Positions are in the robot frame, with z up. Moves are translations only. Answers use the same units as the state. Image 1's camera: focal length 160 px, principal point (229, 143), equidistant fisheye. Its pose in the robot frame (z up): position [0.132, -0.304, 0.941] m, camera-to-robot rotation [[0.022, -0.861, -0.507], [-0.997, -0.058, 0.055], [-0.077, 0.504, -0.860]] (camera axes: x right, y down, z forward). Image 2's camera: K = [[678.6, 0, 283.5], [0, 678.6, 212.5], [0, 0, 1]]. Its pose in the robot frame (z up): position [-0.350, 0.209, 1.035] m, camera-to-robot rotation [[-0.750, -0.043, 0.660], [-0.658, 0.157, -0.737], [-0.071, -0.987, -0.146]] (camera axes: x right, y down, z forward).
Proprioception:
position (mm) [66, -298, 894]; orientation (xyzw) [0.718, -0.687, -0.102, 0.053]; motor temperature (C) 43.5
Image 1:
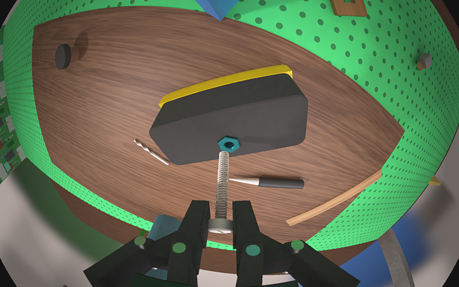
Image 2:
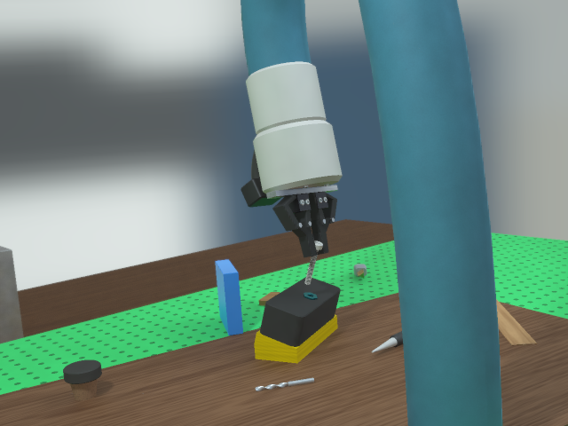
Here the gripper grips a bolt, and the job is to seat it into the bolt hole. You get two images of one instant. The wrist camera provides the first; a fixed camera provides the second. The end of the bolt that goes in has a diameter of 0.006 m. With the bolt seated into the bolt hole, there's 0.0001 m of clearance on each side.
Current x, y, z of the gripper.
[66, -298, 894]
